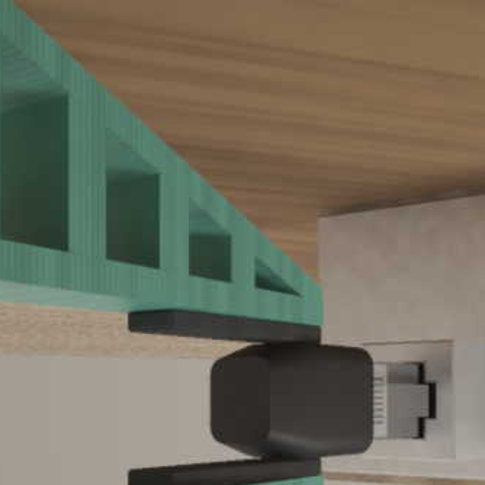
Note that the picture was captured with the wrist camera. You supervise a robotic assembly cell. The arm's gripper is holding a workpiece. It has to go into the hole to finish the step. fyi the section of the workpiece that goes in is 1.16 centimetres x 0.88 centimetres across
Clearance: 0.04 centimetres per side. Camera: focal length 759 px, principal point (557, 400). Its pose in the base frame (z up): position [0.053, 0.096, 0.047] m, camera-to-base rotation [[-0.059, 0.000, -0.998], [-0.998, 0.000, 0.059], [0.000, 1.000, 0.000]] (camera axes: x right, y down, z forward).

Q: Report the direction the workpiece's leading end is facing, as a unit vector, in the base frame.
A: [-0.92, -0.39, 0.00]

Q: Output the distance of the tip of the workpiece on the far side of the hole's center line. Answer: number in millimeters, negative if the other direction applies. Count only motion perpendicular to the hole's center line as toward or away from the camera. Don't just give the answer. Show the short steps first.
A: Leading end at (401, 400), hole at (405, 400)
Gap along the axis ≈ 1.3 mm
Pushed straight in, it lands at (406, 400)
Its miss has a component of 0.5 px closer to the camera
Scale that way ≈ 4.97 px/mm
Offset = 0.5 / 4.97 = 0.1 mm
Final answer: -0.1

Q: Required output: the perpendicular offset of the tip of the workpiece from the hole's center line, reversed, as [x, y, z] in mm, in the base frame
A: [0.0, 0.1, 0.0]

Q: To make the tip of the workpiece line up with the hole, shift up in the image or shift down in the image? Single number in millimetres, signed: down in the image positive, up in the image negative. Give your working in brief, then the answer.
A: Leading end at (401, 400), hole at (405, 400)
Gap along the axis ≈ 1.3 mm
Pushed straight in, it lands at (406, 400)
Its miss has a component of 0.0 px up in the image
Scale that way ≈ 6.13 px/mm
Offset = 0.0 / 6.13 = 0.0 mm
Final answer: 0.0
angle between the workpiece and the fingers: 0°
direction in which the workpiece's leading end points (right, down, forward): [0.44, 0.00, 0.90]
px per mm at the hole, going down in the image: 6.1
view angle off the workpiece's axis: 38°
